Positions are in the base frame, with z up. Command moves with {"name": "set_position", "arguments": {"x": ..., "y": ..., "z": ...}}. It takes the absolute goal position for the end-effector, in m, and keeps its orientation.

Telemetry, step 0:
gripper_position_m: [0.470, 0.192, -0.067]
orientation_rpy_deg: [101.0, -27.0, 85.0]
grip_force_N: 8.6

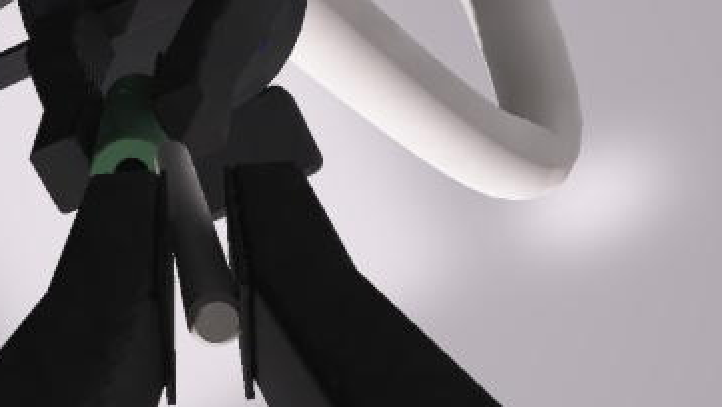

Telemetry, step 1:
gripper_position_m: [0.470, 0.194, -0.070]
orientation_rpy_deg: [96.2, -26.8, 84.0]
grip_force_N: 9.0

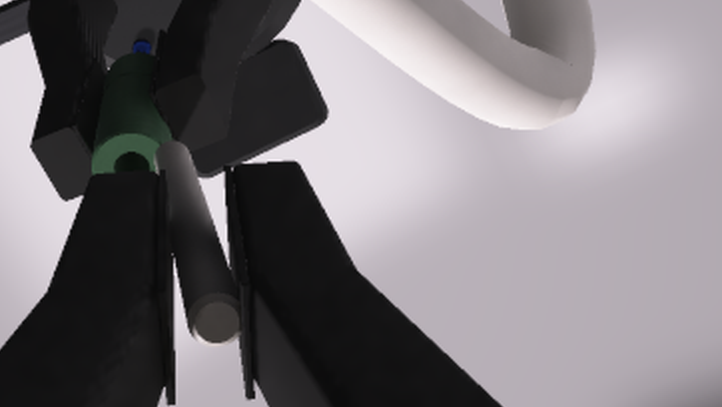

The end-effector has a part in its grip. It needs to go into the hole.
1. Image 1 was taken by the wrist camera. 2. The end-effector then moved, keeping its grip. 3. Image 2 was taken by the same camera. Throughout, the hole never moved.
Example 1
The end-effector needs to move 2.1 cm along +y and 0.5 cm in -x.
{"name": "set_position", "arguments": {"x": 0.465, "y": 0.215, "z": -0.070}}
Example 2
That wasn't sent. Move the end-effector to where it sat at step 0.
{"name": "set_position", "arguments": {"x": 0.470, "y": 0.192, "z": -0.067}}
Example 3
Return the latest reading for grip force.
9.0 N
